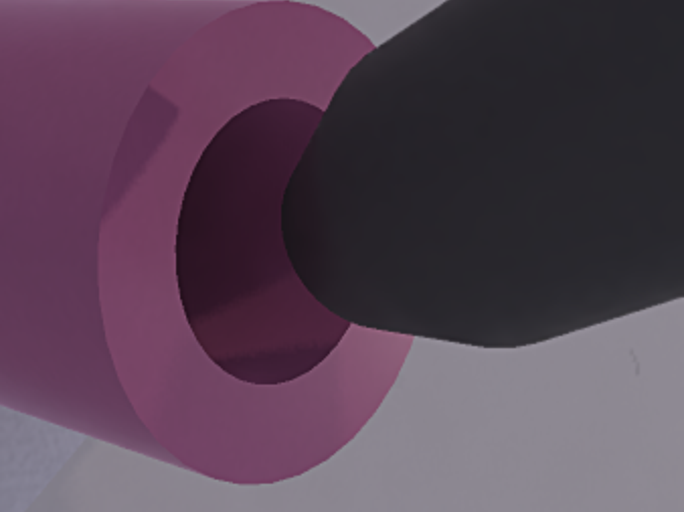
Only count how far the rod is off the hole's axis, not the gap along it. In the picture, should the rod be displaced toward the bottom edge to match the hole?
Yes

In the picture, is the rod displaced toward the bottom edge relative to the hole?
No

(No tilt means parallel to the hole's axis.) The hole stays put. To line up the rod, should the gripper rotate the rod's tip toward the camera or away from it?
Rotate the tip 21.8° toward the camera.

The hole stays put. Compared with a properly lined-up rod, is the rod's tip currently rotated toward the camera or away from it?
The tip is rotated 21.8° away from the camera.

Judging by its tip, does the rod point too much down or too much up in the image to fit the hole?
down

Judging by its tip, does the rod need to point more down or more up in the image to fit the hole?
up

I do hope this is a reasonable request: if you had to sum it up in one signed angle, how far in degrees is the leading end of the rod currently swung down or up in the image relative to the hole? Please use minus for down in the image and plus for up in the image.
-19.0°
